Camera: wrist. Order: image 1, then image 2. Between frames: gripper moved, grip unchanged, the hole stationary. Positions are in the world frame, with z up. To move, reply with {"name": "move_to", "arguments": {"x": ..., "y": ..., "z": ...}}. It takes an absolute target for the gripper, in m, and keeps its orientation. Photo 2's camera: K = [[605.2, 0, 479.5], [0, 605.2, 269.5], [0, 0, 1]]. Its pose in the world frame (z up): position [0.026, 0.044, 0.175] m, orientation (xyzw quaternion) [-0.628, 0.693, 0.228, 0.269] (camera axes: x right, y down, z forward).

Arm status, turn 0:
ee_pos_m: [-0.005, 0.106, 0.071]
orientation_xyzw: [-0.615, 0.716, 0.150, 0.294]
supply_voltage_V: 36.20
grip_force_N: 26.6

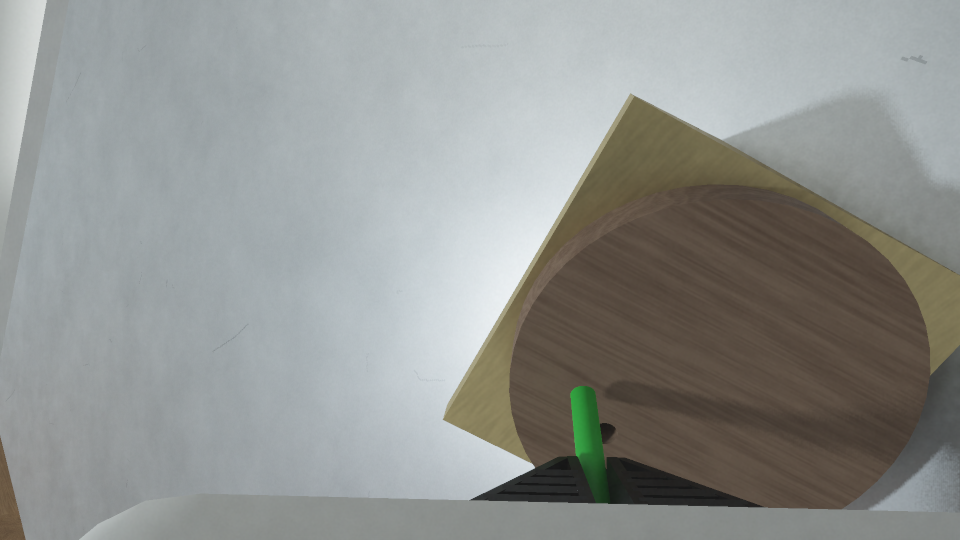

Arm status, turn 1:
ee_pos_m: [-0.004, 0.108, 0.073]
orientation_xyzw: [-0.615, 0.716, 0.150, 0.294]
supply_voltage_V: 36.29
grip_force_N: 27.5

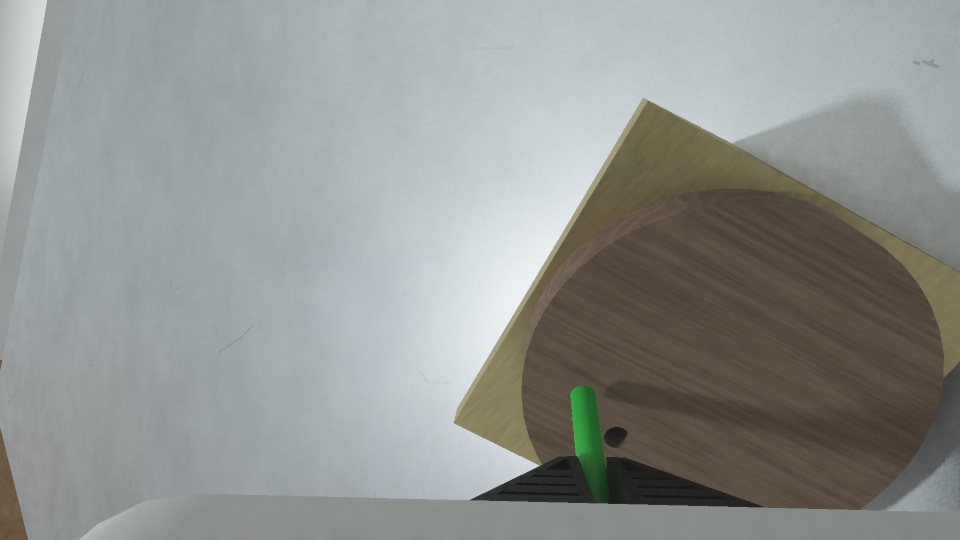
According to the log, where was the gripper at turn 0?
[-0.005, 0.106, 0.071]
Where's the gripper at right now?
[-0.004, 0.108, 0.073]
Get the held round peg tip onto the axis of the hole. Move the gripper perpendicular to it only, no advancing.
{"name": "move_to", "arguments": {"x": -0.017, "y": 0.105, "z": 0.064}}
